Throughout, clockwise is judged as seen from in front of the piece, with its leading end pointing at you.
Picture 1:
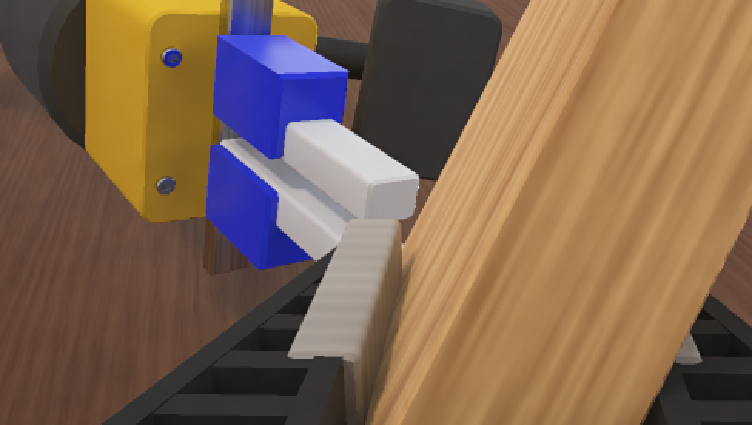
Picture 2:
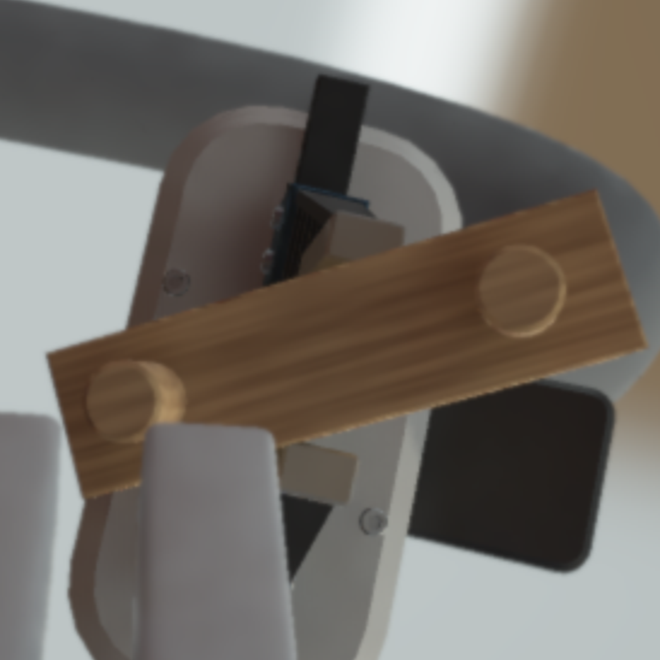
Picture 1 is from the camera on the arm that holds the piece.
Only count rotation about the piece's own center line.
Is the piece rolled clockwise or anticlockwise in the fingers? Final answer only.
anticlockwise
